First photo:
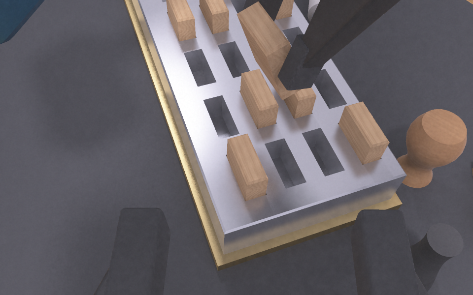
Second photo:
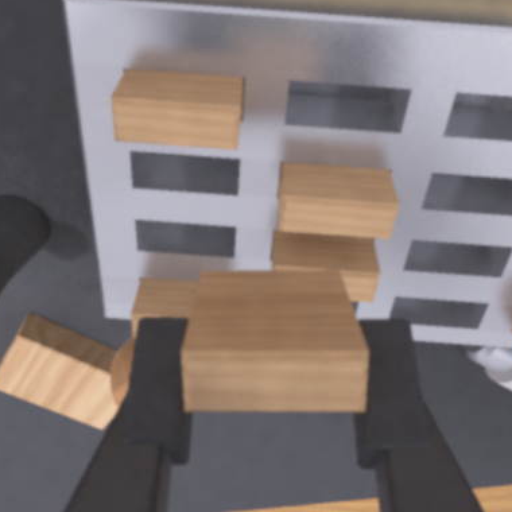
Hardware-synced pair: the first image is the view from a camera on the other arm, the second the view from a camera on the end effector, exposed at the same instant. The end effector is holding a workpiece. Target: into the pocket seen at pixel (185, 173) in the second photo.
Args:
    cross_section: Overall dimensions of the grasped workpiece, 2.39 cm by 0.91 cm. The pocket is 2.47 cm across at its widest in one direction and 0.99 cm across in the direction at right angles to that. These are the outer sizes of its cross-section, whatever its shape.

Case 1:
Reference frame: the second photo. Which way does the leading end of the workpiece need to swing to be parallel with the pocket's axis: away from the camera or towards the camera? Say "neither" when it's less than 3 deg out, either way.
Towards
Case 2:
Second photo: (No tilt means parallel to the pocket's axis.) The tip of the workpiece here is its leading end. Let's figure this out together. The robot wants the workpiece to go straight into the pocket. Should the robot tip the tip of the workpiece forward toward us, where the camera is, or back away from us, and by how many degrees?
Forward toward us, 19.2 degrees.
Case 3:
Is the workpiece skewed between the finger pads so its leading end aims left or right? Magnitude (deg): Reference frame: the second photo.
Left, 1.3 deg
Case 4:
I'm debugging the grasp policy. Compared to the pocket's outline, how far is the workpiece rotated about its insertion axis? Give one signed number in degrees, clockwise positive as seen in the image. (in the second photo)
-4.9°
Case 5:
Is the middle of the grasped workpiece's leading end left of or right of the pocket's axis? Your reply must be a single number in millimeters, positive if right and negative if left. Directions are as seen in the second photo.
19.9
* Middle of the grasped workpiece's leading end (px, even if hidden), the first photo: (278, 75)
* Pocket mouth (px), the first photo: (285, 162)
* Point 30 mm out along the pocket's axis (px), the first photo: (294, 122)
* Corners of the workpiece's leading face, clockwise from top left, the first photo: (258, 62), (274, 53), (300, 89), (283, 98)
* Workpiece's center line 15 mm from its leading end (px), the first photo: (270, 52)
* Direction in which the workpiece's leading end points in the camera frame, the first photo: [0.28, 0.43, 0.86]
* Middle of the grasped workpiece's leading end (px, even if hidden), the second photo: (270, 292)
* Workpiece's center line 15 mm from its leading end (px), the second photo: (272, 331)
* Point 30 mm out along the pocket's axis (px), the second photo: (164, 258)
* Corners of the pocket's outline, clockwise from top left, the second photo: (129, 150), (240, 158), (238, 196), (132, 188)
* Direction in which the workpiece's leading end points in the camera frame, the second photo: [0.03, -0.32, 0.95]
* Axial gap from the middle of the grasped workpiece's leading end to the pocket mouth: 36.1 mm
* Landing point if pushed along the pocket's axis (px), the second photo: (272, 183)
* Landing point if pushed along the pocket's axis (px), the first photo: (270, 127)
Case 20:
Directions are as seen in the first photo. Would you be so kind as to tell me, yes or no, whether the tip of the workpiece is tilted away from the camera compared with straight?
Yes
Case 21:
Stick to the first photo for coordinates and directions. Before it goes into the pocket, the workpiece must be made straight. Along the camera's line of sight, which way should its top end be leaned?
Away from the camera
